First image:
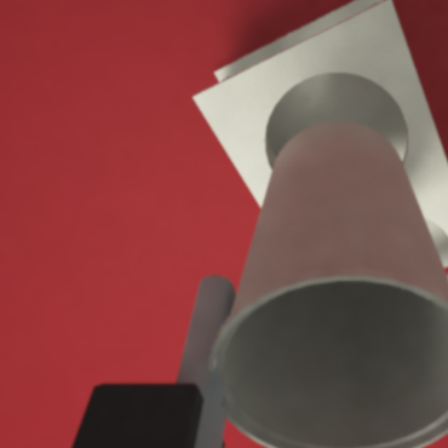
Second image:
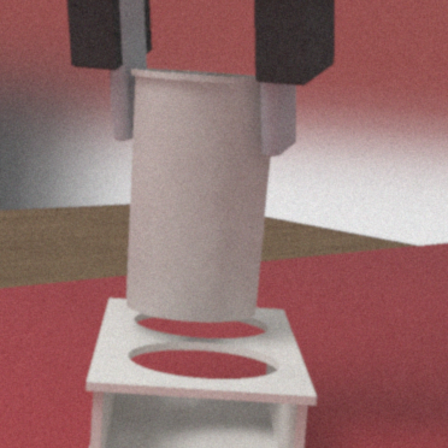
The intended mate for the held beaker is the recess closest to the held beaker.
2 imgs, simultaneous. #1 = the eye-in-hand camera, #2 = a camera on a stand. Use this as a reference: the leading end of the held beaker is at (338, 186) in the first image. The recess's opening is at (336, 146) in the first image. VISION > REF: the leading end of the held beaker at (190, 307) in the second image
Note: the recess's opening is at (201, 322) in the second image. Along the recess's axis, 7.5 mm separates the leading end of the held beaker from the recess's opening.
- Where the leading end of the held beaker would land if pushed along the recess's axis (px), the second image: (189, 328)
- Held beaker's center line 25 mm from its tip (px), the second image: (195, 238)
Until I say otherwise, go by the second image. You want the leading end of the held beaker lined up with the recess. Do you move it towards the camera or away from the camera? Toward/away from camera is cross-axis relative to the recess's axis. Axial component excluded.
Away
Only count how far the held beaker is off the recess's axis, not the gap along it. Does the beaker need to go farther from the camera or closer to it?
Farther from the camera, by 10.9 mm.
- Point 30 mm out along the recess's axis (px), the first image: (338, 185)
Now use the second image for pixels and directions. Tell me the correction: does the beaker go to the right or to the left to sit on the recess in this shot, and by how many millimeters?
To the right, 4.1 millimeters
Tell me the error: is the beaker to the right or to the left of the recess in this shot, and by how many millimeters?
To the left, 4.1 millimeters
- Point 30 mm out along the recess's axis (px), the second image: (207, 241)
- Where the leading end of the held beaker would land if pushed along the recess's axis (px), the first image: (337, 176)
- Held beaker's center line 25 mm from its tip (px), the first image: (339, 225)
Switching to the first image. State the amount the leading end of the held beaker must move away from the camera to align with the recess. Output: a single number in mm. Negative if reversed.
-11.6
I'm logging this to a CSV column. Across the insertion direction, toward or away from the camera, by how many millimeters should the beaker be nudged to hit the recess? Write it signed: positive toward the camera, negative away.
11.6
